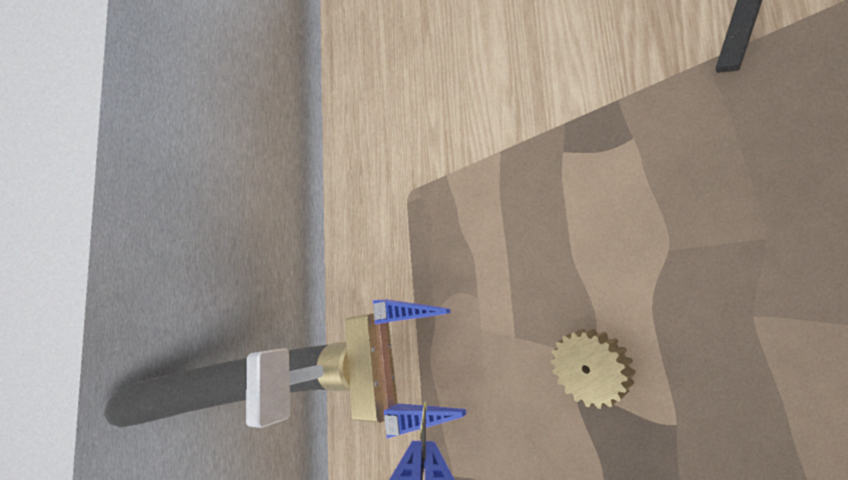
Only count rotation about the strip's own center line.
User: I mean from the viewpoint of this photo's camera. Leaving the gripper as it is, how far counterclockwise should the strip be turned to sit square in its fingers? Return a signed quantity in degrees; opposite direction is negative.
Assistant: 7

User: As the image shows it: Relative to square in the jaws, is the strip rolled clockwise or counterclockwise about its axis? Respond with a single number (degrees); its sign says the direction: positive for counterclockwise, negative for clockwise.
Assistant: -7

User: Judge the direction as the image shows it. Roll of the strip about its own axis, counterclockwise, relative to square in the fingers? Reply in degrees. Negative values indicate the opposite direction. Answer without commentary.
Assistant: -7

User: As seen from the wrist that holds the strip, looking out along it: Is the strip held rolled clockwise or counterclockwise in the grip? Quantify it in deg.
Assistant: Clockwise, 7°
